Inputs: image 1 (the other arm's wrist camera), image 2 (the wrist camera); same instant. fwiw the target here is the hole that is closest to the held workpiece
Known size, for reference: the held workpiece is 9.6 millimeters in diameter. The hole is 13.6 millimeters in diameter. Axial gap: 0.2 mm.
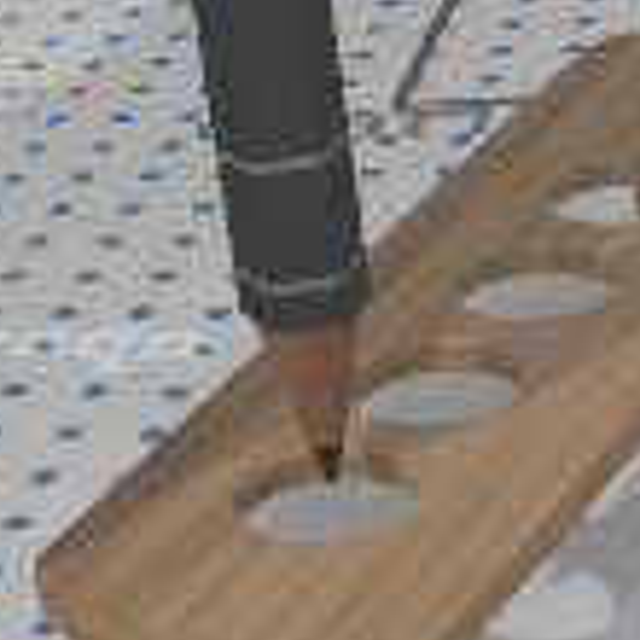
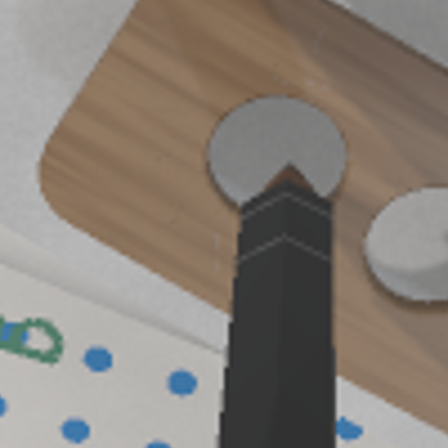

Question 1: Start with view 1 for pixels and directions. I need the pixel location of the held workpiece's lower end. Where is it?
(331, 480)
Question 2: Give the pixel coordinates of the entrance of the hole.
(327, 491)
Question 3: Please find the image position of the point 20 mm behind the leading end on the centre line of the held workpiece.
(296, 240)
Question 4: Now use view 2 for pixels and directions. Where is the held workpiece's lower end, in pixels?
(290, 167)
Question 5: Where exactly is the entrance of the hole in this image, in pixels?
(277, 162)
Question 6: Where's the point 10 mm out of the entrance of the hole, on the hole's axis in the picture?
(274, 202)
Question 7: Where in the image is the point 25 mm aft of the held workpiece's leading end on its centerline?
(285, 273)
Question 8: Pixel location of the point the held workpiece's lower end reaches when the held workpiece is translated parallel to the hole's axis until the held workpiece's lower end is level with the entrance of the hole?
(290, 166)
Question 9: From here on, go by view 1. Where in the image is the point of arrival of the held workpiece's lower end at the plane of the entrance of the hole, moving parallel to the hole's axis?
(331, 482)
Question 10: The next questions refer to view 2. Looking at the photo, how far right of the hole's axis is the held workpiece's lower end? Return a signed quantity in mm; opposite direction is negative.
1.3
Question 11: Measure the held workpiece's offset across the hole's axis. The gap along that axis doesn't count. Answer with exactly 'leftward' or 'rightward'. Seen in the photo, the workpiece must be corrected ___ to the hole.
leftward
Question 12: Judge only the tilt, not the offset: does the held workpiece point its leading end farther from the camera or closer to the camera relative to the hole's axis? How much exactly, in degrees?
0°
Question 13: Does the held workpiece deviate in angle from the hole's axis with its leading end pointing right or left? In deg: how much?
0°
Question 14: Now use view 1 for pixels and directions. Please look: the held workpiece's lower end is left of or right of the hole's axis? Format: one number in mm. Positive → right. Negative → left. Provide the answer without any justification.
0.4
